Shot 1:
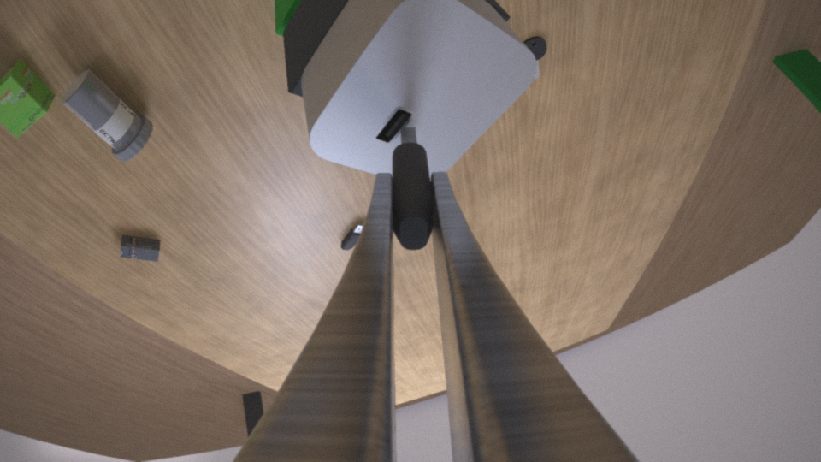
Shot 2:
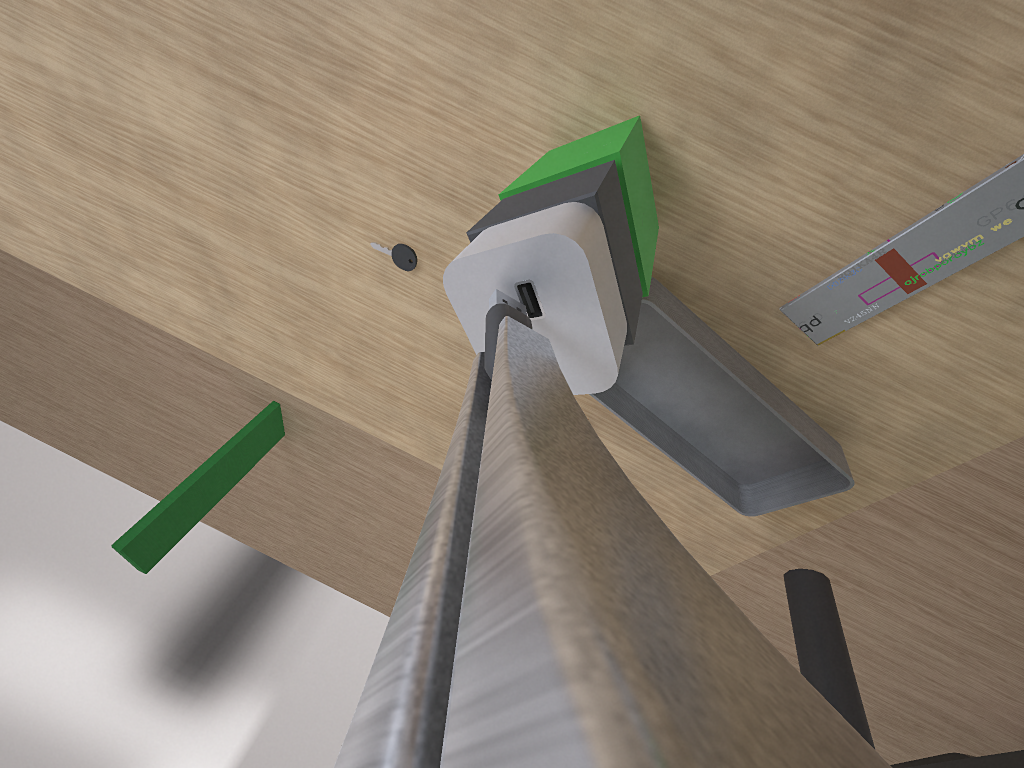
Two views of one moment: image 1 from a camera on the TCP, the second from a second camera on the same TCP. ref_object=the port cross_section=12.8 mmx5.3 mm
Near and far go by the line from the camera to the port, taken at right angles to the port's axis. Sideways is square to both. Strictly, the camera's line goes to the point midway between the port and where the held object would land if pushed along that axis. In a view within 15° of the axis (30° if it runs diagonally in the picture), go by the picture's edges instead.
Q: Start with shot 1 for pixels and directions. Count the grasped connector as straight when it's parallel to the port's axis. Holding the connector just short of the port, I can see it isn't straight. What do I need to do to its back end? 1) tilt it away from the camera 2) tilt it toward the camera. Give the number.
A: 1

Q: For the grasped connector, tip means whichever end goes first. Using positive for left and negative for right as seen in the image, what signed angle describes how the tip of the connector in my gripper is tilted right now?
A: -8°

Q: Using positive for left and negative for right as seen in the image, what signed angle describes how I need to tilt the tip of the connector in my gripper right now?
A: 8°

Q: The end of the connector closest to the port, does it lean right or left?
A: It leans right.

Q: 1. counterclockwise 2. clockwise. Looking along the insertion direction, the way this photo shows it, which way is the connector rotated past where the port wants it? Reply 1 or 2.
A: 1

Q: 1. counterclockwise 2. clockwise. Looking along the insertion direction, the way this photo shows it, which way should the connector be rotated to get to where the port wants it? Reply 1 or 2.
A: 2

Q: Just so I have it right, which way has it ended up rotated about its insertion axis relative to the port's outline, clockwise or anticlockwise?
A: Anticlockwise

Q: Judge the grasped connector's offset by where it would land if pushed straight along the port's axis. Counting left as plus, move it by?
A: 2.2 mm

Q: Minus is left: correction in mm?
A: -2.2 mm

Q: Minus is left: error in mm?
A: 2.2 mm

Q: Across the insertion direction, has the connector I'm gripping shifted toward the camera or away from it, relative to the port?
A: It has shifted away from the camera.
